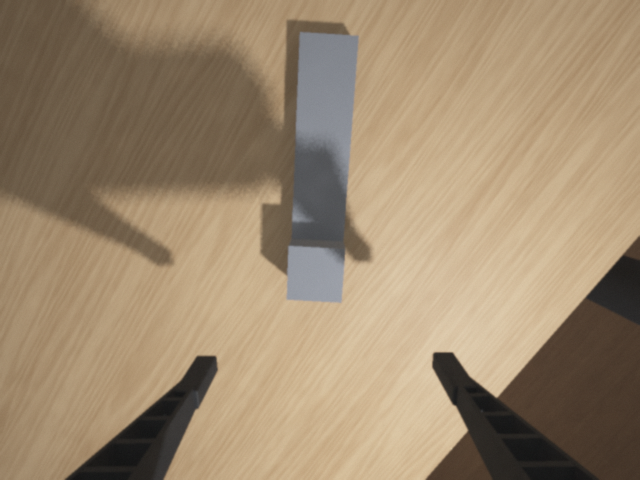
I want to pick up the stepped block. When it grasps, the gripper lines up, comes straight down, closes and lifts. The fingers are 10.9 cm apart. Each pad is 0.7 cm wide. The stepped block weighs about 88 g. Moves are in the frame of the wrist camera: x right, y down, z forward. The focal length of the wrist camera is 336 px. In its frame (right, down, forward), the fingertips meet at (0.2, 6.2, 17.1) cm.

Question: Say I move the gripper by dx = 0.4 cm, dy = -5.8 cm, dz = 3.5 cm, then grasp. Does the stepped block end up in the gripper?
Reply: Yes.
